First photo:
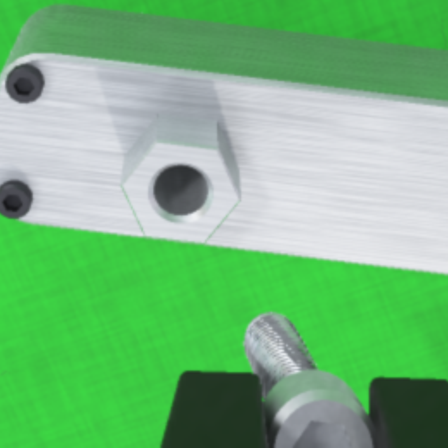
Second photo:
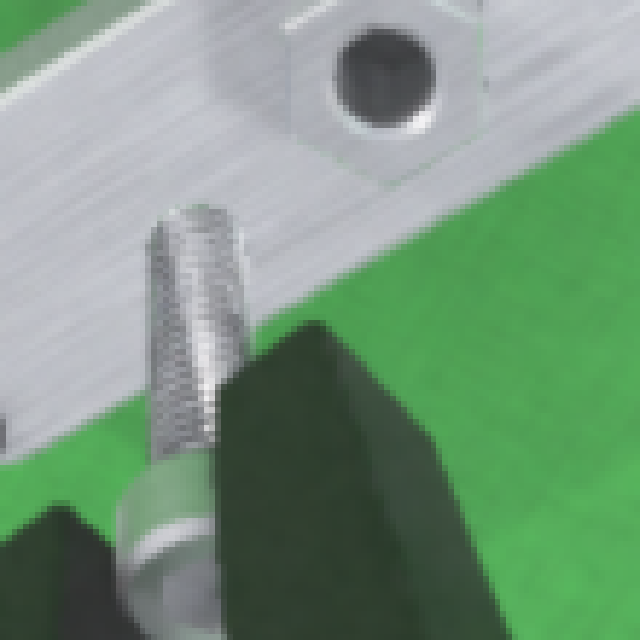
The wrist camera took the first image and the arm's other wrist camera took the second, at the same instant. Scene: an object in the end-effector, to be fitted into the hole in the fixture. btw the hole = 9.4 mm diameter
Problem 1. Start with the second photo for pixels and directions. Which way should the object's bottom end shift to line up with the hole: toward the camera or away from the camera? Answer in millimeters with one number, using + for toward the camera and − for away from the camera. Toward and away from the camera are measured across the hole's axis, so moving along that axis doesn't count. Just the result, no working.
7

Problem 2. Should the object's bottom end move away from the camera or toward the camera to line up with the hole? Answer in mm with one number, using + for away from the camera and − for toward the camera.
-7
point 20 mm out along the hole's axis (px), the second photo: [376, 153]

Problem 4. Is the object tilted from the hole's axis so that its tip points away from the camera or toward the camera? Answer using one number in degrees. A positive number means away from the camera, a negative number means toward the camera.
-16

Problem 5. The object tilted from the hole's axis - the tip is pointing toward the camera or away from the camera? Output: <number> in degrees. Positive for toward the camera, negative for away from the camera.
16
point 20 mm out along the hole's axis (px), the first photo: [178, 262]

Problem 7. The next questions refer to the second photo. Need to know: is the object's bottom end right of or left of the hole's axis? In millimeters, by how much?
left, 13 mm
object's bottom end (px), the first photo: [270, 340]
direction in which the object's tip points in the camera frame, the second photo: [-0.04, -0.49, 0.87]

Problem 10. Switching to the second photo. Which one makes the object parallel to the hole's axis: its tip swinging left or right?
right

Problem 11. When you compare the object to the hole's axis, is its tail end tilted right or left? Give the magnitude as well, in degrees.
right, 11 degrees
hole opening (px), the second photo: [384, 81]
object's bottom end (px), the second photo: [196, 241]
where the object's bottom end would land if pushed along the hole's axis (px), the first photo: [258, 223]
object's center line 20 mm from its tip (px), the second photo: [204, 421]
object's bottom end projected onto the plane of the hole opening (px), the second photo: [234, 122]
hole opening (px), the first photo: [180, 193]

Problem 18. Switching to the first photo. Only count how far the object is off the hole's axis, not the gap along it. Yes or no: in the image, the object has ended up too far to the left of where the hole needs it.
No

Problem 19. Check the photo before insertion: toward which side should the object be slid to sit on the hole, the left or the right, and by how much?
The left, 13 mm
